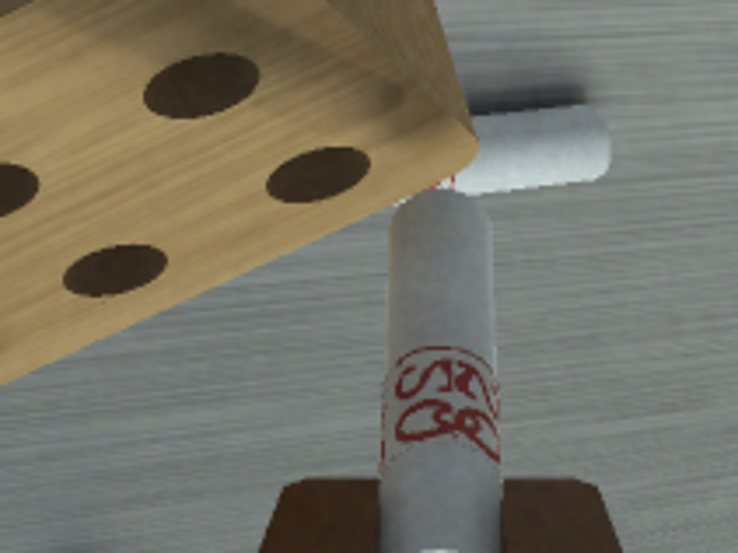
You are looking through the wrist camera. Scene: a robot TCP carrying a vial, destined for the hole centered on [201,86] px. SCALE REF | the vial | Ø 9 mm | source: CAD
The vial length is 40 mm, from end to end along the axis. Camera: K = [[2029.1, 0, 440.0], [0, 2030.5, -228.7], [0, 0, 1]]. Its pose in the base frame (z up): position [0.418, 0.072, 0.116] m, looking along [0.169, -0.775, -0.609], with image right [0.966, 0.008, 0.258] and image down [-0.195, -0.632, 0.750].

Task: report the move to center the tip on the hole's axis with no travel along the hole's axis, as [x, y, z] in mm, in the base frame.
[-18.1, 15.5, 0.0]

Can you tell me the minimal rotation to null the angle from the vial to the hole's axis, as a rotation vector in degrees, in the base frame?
[24, 14, 0]

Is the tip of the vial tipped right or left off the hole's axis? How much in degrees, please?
Right, 12 degrees

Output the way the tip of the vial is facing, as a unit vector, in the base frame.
[0.24, -0.41, -0.88]

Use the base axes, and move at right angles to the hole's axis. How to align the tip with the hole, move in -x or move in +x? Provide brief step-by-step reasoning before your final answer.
Move right ≈ -16.7 mm, along [1.00, 0.09, 0.00]
Move away from the camera ≈ -17.0 mm, along [0.09, -1.00, 0.00]
x: -16.7 × 1.0 + -17.0 × 0.09 = -18.2 mm
Answer: -x

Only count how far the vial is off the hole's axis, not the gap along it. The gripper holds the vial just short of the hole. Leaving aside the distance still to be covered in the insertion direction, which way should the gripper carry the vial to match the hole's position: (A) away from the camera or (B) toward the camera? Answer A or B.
B

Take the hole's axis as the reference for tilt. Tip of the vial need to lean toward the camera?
Yes

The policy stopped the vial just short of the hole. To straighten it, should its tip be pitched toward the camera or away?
Its tip should be pitched toward the camera.

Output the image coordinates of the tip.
x=440, y=224

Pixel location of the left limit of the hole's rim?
x=144, y=102

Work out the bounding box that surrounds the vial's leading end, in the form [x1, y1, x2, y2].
[394, 188, 486, 260]

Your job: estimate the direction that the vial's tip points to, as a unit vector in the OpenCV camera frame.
[0.00, -0.45, 0.89]

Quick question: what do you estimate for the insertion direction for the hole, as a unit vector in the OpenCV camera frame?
[-0.26, -0.75, 0.61]

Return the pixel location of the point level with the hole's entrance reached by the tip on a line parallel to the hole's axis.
x=412, y=130

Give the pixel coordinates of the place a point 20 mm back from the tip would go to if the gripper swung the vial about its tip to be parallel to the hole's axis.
x=503, y=441
